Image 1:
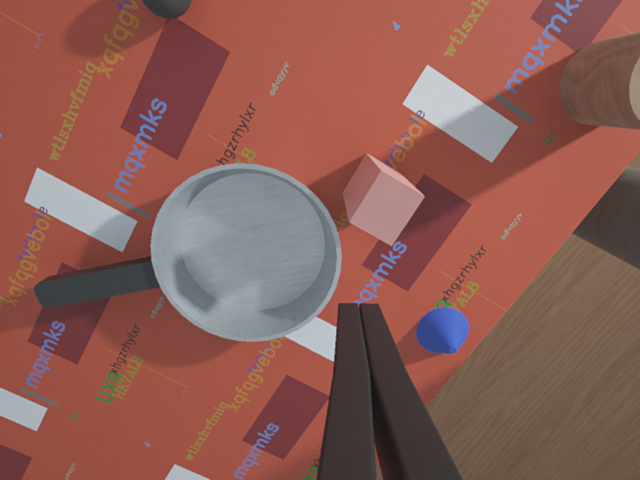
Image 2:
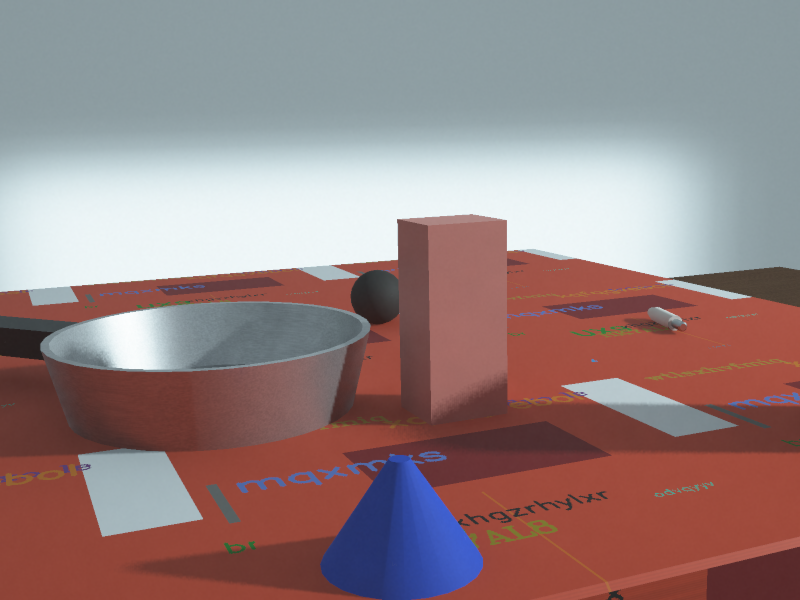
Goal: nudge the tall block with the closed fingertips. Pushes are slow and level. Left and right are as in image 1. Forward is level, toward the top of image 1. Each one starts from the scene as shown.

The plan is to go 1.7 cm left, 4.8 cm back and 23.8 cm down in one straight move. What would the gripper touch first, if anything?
The pan

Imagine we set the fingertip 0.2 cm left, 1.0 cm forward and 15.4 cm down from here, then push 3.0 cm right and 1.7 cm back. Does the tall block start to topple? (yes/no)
yes
